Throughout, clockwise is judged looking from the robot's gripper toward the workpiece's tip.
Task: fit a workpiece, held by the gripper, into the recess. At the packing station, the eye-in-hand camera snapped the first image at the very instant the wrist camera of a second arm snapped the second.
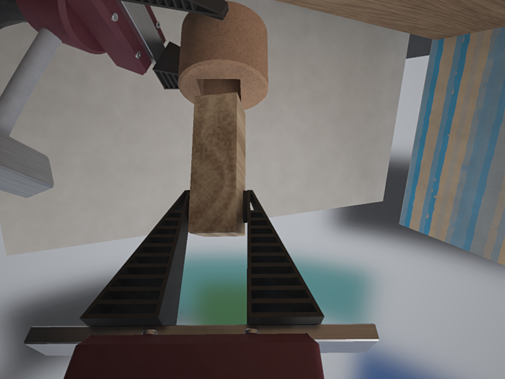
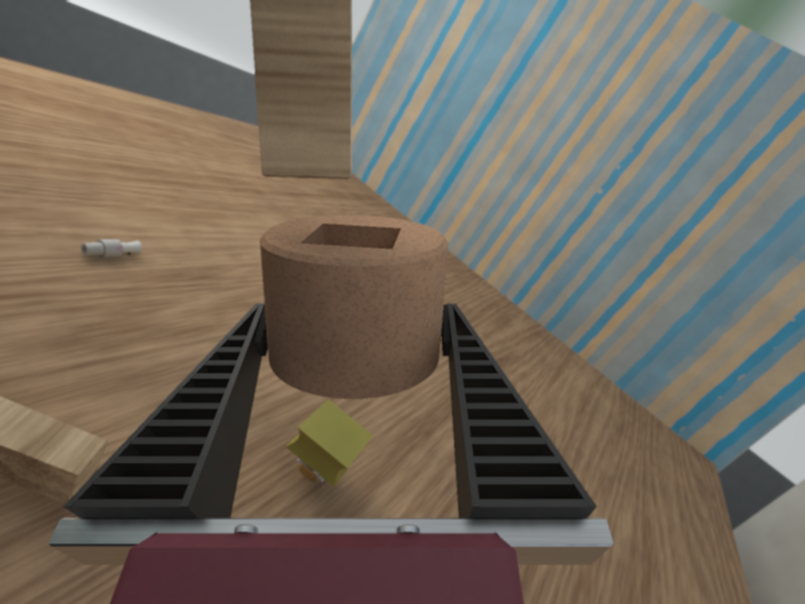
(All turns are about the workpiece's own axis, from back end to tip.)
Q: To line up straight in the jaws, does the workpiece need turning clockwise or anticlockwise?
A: clockwise
